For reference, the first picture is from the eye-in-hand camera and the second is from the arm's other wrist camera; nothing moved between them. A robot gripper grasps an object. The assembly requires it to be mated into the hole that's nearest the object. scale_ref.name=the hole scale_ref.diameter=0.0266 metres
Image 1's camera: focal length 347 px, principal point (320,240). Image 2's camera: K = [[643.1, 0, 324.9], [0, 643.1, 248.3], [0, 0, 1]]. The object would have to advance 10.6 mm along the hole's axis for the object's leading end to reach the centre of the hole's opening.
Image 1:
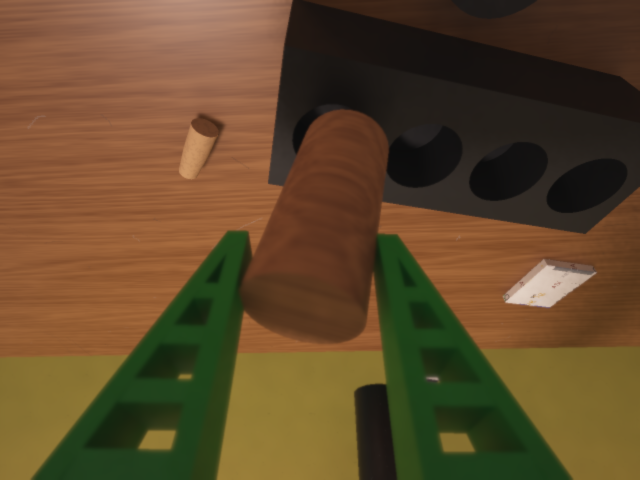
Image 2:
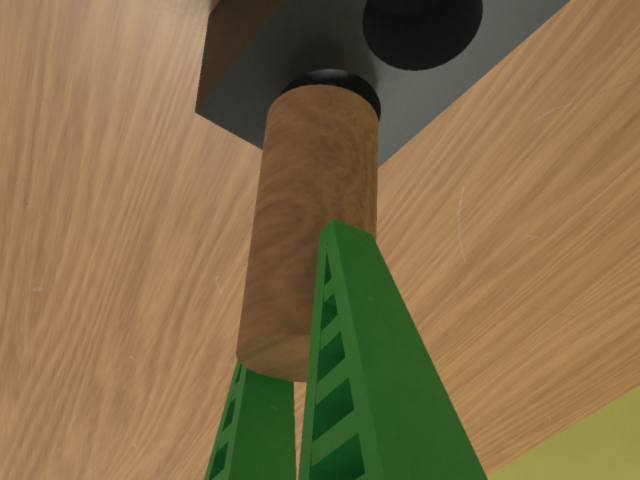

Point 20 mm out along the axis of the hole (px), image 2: (331,169)
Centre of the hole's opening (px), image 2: (328,114)
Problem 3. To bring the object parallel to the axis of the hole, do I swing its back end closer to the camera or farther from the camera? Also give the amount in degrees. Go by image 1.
Farther, 1 degree
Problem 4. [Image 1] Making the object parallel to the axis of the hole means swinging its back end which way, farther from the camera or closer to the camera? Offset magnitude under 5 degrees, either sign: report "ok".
ok
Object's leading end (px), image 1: (345,149)
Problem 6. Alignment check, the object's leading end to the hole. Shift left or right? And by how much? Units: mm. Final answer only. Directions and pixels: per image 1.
Left, 4 mm
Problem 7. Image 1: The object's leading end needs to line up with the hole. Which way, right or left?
Left
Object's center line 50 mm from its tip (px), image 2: (307,322)
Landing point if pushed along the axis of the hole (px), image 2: (321,96)
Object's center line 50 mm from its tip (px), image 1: (309,281)
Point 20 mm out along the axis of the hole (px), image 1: (333,179)
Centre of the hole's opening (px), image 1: (331,141)
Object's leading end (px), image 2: (322,124)
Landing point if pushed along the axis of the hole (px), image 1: (344,131)
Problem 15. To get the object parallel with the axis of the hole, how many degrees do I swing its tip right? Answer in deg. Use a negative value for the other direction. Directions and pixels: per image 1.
-11
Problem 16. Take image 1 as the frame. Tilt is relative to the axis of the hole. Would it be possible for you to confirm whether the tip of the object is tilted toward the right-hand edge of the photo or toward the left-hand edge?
It is tilted toward the right-hand edge.
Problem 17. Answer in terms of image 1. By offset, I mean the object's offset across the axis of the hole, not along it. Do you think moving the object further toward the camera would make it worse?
Yes
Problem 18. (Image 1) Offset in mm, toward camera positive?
4 mm
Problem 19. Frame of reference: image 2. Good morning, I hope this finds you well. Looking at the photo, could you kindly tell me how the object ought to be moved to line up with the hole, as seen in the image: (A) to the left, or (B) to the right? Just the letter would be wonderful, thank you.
B
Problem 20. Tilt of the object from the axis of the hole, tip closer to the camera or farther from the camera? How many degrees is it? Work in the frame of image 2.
Closer, 10 degrees
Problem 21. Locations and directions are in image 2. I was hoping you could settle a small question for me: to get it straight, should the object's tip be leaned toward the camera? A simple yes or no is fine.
No
